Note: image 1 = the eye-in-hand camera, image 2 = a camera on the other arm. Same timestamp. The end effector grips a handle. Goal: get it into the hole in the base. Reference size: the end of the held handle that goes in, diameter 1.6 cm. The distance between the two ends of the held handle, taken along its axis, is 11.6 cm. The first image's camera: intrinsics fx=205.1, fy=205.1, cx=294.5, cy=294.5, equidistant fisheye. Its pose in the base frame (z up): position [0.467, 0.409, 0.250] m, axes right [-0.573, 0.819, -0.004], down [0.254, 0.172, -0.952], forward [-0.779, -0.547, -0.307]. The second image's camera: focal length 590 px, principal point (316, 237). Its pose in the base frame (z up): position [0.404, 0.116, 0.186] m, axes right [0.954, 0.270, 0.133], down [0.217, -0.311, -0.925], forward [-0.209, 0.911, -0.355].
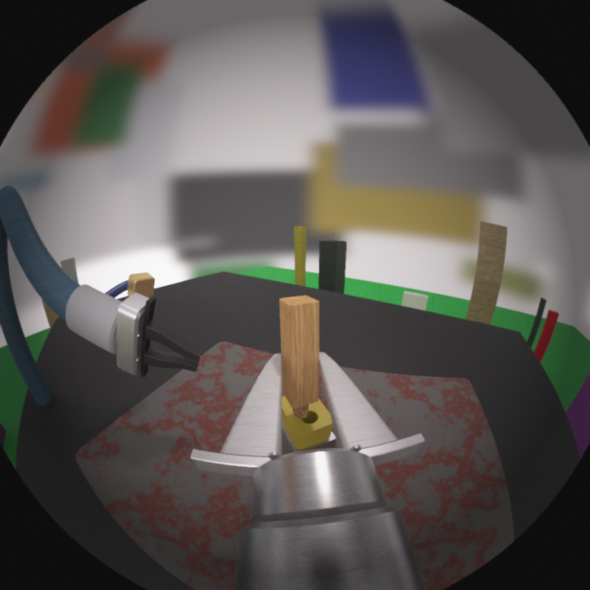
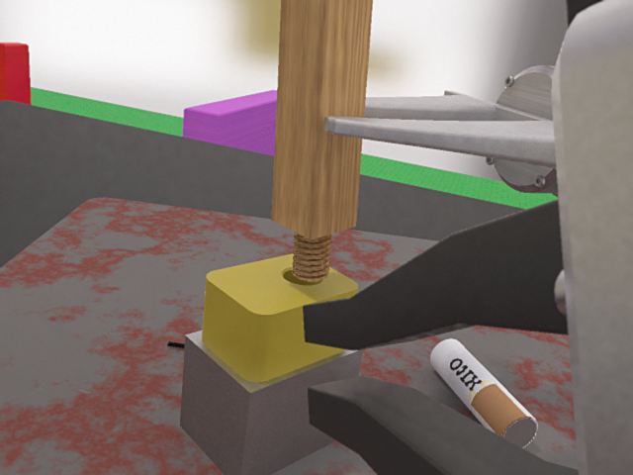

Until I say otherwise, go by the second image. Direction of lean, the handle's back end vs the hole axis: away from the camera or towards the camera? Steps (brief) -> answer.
If it were straight, the handle would be seen about 66° from end-on
It's seen about 63° from end-on
Its back end leans 66 - 63 = 3° towards the camera, so its tip points away from the camera
=> Towards
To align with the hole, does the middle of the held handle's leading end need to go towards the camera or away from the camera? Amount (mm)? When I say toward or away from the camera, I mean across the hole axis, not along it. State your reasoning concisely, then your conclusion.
The second image: tip at (310, 273), hole at (302, 275)
The first image: tip at (300, 413), hole at (309, 416)
Let g be the gap along the axis, d the offset away from the second image's camera, and s the offset to the right in the second image
s ≈ 3.2 mm
In the second image it looks 1.5 mm out along the axis: 0.91 g + 0.42 d = 1.5
In the first image it looks -8.9 mm across the axis (right is positive): 0.96 d - 0.27 s = -8.9
Solving: g = 5.5 mm, d = -8.4 mm
=> 8.4 mm away
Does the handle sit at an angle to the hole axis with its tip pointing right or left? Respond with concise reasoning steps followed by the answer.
Tip at (310, 273)
50 mm back along its center line: (317, 157)
If it were straight, that would be at (327, 157)
The difference has a component of 9.5 px left
At about 2.59 px/mm, that's 9.5 / 2.59 = 3.7 mm
Its back end leans asin(3.7 / 50) = 4° that way, so its tip points right
=> Right
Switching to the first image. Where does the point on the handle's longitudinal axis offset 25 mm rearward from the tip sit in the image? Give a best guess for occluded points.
(300, 395)
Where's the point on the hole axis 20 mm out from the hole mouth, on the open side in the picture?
(310, 404)
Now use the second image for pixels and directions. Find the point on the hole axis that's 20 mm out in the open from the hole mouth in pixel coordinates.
(308, 233)
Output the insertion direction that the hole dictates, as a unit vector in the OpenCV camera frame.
[-0.13, 0.93, 0.36]
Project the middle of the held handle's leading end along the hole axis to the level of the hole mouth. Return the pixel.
(308, 285)
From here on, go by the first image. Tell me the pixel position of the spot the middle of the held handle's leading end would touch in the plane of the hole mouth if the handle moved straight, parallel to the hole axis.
(300, 416)
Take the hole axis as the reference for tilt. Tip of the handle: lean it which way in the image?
Left
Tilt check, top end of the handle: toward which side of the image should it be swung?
Right
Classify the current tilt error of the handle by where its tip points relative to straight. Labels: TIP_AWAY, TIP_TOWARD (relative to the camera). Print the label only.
TIP_TOWARD
